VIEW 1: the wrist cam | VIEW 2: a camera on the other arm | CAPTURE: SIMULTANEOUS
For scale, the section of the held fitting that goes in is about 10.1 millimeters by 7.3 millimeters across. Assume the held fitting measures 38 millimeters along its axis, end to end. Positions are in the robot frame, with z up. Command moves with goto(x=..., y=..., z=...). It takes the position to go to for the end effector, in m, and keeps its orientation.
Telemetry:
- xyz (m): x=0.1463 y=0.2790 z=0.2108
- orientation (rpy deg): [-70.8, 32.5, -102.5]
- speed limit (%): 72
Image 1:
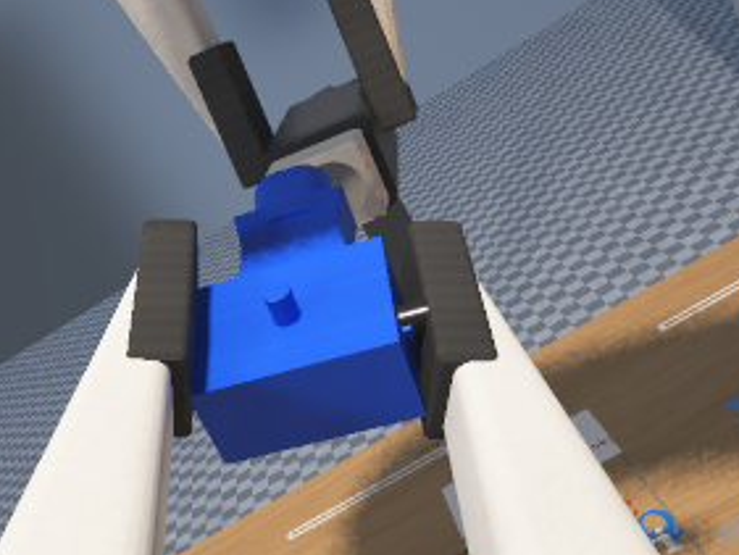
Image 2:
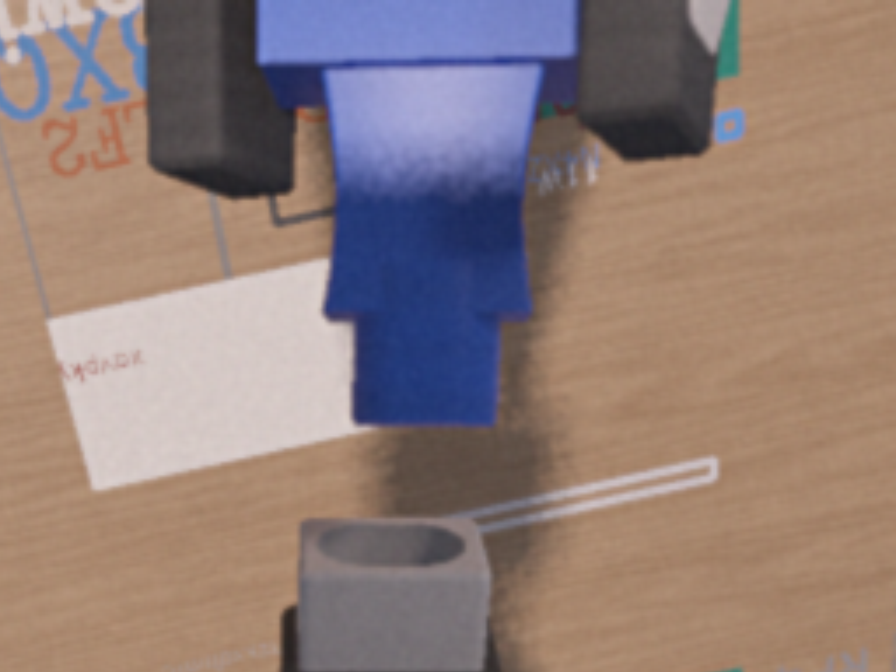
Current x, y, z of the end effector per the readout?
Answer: x=0.1463 y=0.2790 z=0.2108
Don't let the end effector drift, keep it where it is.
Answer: goto(x=0.1463, y=0.2790, z=0.2108)
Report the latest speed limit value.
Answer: 72%
